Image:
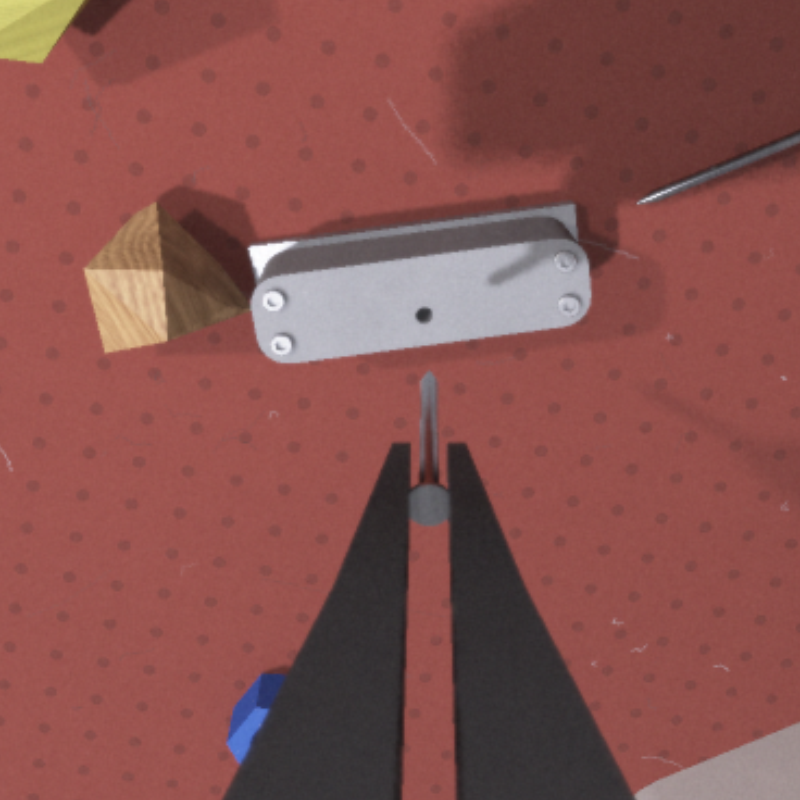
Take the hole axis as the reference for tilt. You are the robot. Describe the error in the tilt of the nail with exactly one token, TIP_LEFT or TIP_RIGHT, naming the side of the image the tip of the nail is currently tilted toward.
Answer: TIP_RIGHT

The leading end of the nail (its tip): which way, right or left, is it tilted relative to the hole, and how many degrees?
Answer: Right, 3.1°

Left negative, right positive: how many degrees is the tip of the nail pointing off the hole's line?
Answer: 3.1°
